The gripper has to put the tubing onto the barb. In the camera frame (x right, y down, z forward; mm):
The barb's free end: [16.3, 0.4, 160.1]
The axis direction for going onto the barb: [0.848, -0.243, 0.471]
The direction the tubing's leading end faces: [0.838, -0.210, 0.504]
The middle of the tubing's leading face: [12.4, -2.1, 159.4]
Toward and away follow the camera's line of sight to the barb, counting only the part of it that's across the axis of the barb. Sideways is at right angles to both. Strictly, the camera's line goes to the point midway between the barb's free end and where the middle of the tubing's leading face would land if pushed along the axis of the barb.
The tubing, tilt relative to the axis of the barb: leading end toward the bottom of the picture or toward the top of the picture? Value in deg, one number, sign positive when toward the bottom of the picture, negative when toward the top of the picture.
1.6
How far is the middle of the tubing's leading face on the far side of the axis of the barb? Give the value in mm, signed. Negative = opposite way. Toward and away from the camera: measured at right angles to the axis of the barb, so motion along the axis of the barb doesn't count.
0.8
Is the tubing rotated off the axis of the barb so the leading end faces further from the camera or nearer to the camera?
further
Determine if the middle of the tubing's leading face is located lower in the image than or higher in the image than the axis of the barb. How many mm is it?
higher, 3.4 mm
